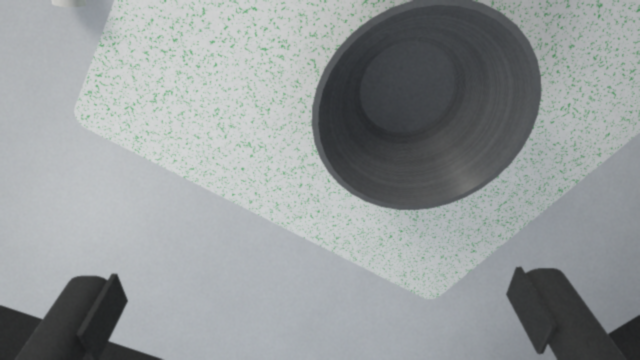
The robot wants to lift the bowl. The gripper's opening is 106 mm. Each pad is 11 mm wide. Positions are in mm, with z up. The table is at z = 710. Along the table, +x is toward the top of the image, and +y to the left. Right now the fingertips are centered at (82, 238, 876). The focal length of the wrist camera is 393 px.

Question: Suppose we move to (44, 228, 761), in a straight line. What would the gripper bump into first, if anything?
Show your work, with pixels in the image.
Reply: Path of the gripper's tip: (317, 283) to (334, 175)
Height above the table: 166 mm to 51 mm
Nothing is in the way.
Answer: Nothing

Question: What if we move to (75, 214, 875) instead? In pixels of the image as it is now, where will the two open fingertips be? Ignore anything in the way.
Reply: (216, 301) and (587, 295)

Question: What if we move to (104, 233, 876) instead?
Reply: (123, 222) and (557, 216)

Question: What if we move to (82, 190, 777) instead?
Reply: (305, 129) and (522, 127)

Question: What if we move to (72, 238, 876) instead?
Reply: (132, 310) and (501, 304)

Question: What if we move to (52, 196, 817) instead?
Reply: (292, 230) and (530, 226)

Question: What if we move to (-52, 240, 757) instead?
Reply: (239, 289) and (388, 287)
